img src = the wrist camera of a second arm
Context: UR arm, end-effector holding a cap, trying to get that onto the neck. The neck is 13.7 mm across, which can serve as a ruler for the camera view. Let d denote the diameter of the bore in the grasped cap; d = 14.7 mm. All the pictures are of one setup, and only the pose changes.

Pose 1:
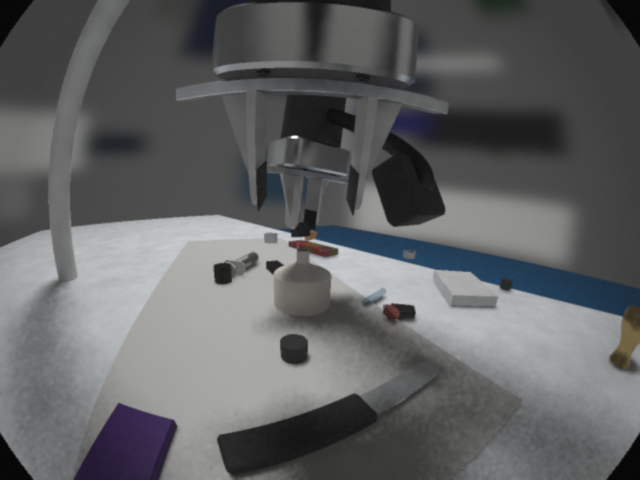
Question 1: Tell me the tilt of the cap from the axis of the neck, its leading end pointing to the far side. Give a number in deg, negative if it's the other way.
-3

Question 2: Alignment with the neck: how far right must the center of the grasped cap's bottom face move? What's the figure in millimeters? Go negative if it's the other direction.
2.6
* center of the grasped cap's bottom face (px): [300, 236]

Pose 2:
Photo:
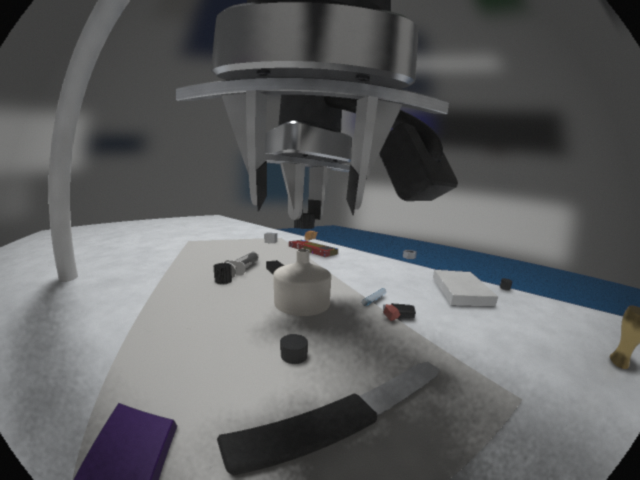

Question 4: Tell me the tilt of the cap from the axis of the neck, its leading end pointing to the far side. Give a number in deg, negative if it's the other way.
0

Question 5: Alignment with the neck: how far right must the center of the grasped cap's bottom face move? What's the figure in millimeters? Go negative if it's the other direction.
-0.5
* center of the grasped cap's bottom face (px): [304, 227]

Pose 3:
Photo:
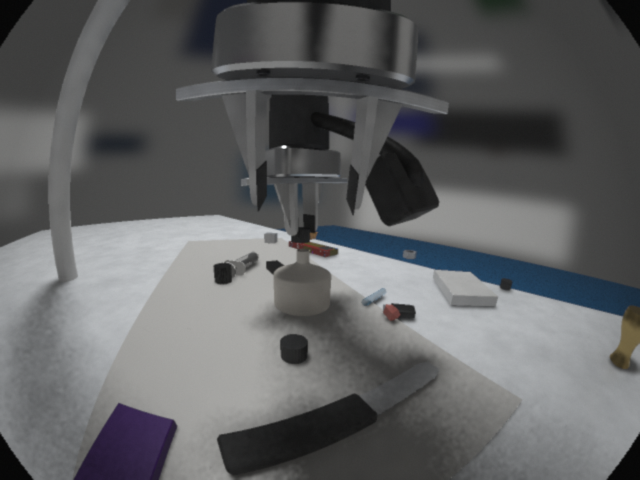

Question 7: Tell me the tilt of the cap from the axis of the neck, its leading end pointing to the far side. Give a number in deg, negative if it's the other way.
0

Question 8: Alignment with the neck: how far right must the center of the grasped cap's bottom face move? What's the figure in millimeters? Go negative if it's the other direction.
3.0
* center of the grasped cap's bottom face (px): [300, 241]

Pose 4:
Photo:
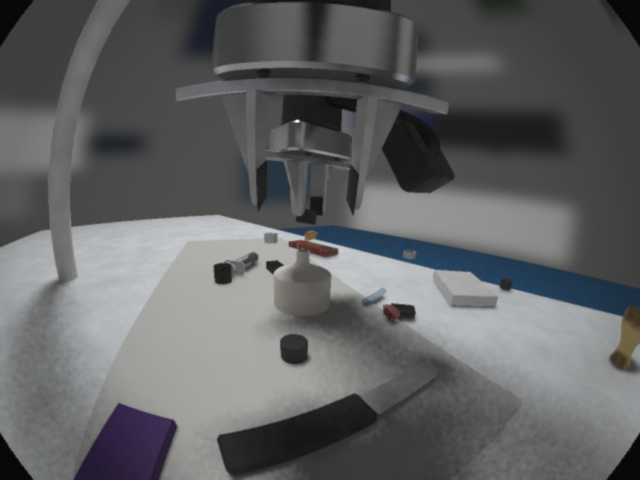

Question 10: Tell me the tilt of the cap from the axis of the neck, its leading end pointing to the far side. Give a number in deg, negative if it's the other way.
-6

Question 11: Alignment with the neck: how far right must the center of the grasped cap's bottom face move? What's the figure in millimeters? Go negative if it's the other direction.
-1.6
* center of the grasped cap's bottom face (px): [305, 223]
